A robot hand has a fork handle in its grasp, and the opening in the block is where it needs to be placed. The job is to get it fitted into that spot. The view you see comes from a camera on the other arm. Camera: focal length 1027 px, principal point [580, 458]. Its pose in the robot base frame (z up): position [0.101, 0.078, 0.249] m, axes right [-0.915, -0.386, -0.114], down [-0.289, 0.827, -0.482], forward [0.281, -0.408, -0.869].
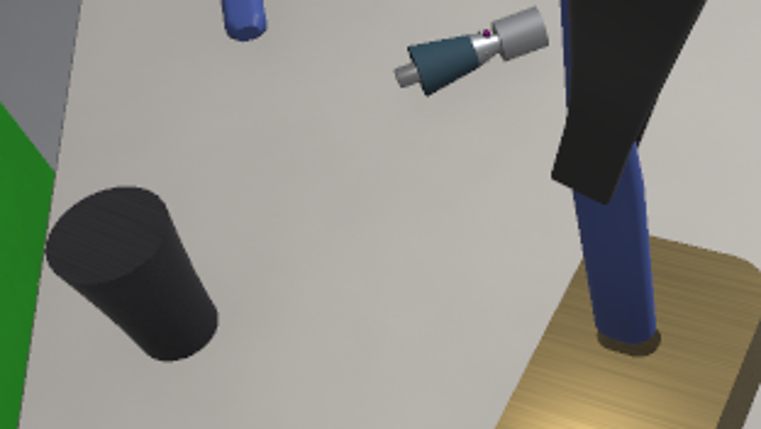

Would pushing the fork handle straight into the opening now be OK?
Yes. It's lined up and straight, so push it straight in.
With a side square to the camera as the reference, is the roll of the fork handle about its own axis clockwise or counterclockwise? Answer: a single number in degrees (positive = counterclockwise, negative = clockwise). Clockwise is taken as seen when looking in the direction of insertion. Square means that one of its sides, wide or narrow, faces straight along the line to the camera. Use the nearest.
-28
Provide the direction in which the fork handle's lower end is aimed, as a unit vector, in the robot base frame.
[0.00, 0.00, -1.00]
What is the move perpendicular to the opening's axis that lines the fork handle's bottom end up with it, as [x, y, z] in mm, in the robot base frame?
[-0.4, 0.0, 0.0]
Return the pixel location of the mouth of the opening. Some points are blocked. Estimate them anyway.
[628, 336]
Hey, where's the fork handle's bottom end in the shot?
[626, 333]
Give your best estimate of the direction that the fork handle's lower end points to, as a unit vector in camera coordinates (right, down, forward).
[0.11, 0.48, 0.87]
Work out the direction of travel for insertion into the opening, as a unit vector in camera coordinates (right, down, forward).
[0.11, 0.48, 0.87]
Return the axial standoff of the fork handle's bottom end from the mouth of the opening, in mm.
1.2
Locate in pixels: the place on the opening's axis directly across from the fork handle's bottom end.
[628, 333]
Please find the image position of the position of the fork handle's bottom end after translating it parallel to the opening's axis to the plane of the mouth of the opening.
[627, 336]
